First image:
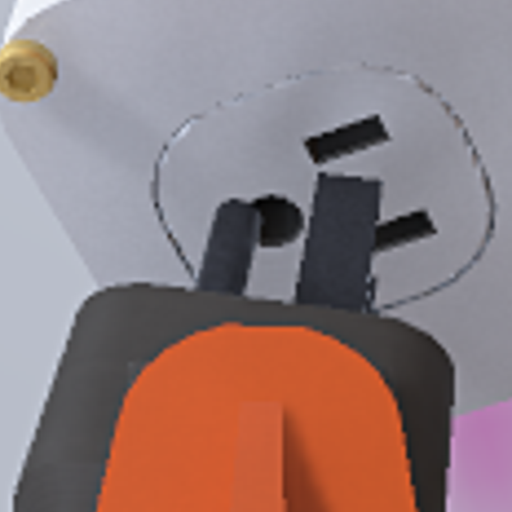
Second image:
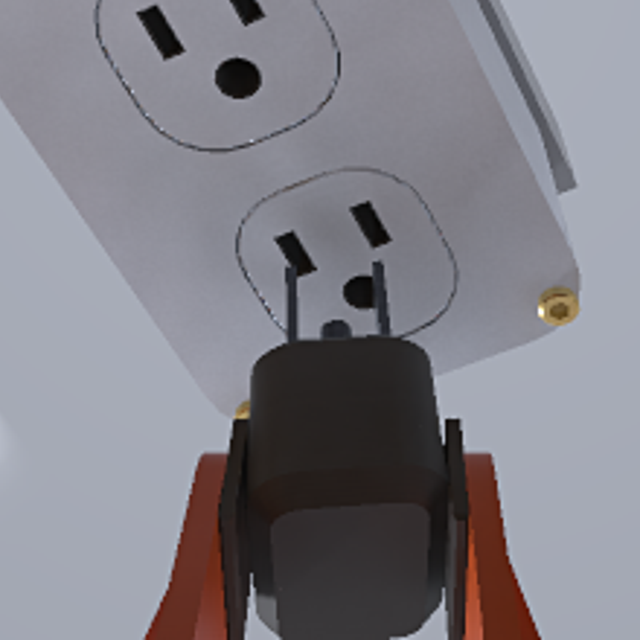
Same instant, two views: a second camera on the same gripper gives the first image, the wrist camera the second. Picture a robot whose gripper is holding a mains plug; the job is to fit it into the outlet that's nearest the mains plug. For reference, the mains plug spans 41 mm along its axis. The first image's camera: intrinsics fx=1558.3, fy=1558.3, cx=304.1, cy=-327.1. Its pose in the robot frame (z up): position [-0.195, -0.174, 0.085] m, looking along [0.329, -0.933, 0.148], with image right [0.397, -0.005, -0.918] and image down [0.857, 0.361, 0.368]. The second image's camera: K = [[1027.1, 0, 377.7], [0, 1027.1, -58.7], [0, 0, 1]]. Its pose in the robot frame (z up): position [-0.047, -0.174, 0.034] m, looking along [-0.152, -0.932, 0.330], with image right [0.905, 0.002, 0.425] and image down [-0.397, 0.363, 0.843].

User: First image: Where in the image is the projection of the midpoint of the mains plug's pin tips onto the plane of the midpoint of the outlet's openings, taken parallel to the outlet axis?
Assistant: (297, 188)

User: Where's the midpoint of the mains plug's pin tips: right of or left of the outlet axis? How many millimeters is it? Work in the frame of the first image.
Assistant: left, 2.7 mm

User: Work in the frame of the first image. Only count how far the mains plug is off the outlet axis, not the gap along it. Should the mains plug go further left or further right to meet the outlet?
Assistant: right

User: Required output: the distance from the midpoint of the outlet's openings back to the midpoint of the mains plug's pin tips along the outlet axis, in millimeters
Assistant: 4.9 mm

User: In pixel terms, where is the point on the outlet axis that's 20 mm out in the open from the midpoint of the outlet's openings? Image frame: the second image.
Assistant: (344, 361)

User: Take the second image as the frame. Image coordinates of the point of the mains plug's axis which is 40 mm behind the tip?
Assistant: (350, 573)

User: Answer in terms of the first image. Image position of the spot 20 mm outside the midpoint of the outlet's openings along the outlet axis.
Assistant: (326, 353)

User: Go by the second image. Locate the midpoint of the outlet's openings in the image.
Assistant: (347, 264)

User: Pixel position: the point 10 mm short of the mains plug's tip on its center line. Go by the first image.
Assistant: (281, 300)

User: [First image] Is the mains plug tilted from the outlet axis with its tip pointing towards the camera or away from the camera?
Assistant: towards

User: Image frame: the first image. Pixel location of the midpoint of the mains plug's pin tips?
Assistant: (297, 221)

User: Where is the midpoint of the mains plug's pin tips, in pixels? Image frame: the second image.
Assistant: (335, 301)

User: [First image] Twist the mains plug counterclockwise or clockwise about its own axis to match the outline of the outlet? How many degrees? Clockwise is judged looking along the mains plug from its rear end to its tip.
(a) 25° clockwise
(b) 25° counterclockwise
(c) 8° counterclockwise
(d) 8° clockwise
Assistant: b

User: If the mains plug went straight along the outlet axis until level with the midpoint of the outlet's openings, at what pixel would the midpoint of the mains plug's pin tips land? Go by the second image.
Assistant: (336, 279)

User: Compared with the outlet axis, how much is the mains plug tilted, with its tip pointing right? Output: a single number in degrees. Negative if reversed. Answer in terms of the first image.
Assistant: +8

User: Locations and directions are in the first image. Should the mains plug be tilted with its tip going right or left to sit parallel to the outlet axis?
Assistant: left

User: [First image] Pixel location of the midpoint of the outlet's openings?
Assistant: (324, 203)

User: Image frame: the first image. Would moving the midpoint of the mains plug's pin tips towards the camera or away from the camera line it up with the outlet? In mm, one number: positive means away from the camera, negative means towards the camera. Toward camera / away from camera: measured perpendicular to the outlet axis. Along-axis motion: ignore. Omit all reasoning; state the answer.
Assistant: +1.9
